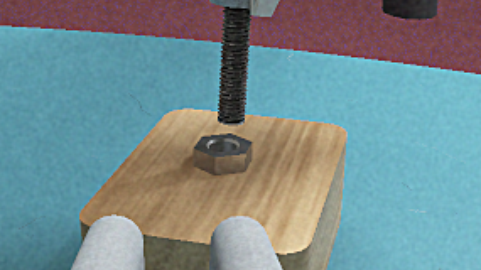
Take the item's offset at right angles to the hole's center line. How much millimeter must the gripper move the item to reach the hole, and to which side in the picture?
3 mm to the left

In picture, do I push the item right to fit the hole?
No

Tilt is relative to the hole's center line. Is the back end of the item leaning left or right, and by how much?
Right, 3.2°
